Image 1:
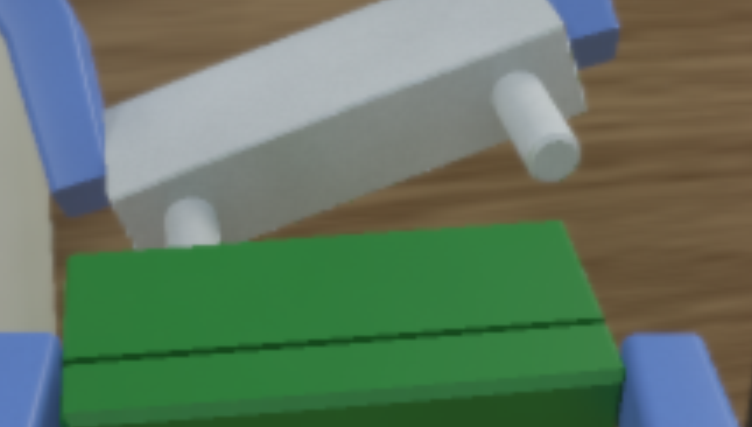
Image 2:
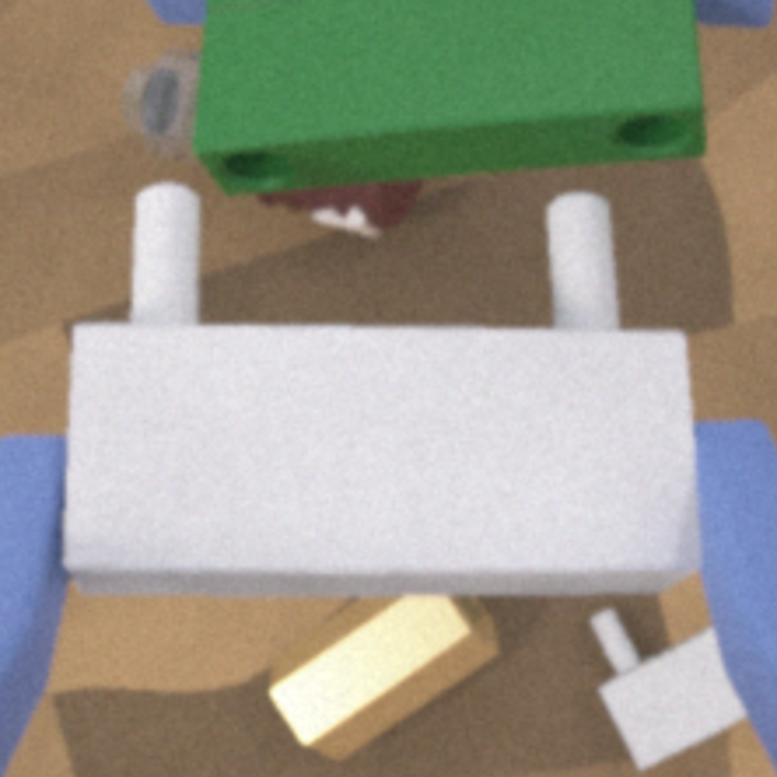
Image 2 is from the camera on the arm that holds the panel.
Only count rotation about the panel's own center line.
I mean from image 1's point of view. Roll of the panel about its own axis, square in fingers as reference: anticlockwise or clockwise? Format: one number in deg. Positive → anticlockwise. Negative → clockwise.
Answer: 5.6
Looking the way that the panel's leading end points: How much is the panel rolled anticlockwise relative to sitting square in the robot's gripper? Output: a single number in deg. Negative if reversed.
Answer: -5.6
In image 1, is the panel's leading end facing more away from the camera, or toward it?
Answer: toward
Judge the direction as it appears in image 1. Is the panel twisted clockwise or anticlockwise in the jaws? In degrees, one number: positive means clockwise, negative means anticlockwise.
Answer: -5.6
